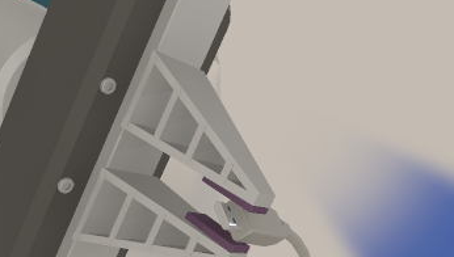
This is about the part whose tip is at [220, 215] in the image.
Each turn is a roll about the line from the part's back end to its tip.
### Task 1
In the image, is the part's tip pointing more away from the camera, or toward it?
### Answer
Toward
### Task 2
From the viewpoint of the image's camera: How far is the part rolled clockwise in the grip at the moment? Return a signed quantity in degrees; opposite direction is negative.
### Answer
+31
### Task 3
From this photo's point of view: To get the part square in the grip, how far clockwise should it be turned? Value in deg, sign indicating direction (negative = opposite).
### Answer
-31
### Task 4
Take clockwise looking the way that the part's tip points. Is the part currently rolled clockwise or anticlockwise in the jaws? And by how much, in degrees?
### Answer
Anticlockwise, 31°
